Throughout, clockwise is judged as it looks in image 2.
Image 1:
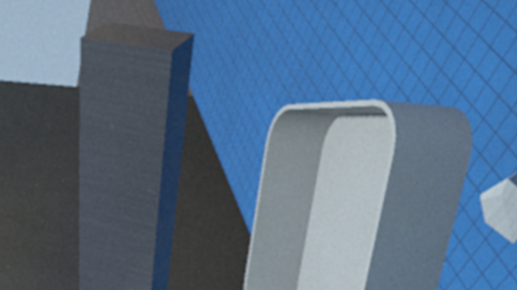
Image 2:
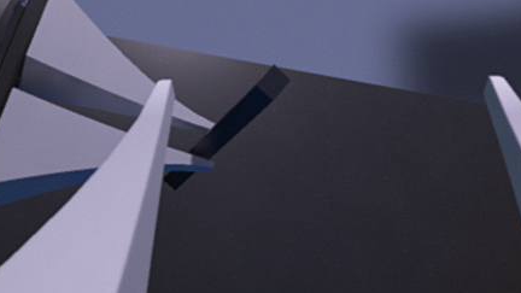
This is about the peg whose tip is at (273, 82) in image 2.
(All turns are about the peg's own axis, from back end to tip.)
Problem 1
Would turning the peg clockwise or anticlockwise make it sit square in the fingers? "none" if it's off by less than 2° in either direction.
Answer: anticlockwise
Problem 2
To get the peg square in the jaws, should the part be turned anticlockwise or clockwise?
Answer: anticlockwise
